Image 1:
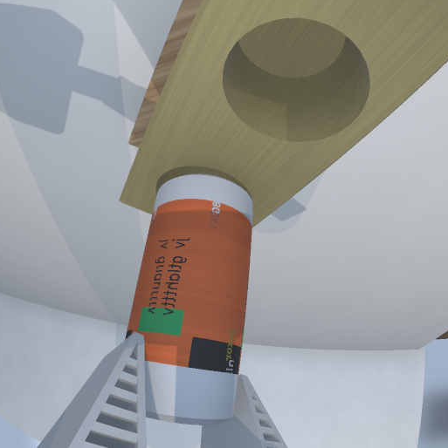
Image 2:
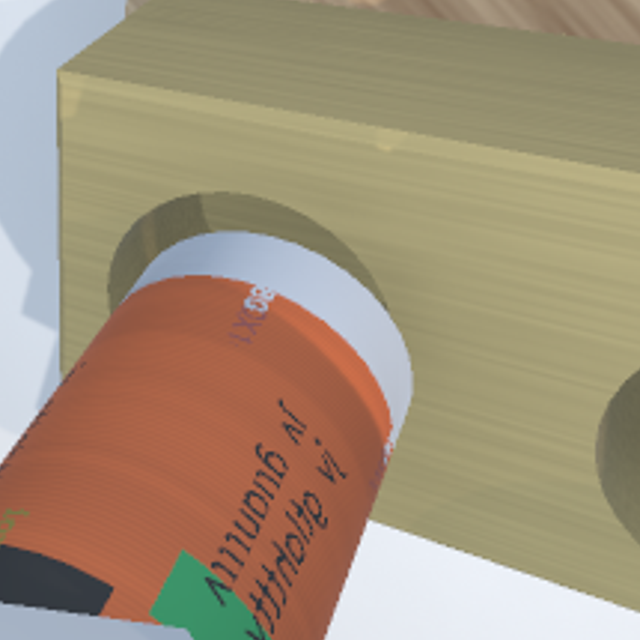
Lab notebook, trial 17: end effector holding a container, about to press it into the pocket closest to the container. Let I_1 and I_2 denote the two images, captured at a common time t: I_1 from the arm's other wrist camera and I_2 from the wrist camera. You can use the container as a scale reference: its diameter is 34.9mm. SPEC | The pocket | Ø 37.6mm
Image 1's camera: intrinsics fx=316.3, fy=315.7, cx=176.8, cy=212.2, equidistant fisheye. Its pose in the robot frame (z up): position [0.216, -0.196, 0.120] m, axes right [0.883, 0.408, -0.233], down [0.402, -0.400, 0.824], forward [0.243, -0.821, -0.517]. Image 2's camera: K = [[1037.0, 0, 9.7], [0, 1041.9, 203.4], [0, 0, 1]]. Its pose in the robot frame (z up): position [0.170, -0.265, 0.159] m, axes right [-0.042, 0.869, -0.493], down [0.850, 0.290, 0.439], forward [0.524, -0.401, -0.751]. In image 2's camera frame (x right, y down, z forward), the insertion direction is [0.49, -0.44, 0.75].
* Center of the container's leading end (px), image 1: (205, 199)
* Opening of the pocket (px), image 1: (203, 199)
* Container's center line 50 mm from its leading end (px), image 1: (184, 338)
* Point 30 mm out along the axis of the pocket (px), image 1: (185, 271)
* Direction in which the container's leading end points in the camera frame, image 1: [0.16, -0.86, 0.48]
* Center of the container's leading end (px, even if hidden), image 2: (268, 343)
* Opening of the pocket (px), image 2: (241, 325)
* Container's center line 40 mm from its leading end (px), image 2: (132, 593)
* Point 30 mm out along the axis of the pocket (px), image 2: (149, 474)
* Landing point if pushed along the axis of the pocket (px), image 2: (275, 331)
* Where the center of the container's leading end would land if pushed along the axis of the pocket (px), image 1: (206, 193)

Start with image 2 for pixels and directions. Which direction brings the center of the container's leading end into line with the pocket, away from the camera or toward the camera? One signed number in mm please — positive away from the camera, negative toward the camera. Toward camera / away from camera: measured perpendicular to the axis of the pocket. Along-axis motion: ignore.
2

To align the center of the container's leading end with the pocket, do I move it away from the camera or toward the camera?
Away

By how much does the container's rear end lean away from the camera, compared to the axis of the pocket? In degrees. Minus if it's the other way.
5

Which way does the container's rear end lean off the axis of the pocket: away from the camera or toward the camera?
Away

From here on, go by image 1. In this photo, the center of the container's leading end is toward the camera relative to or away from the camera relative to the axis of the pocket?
Toward

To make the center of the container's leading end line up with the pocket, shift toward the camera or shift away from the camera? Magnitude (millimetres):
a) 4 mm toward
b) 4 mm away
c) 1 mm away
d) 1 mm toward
b
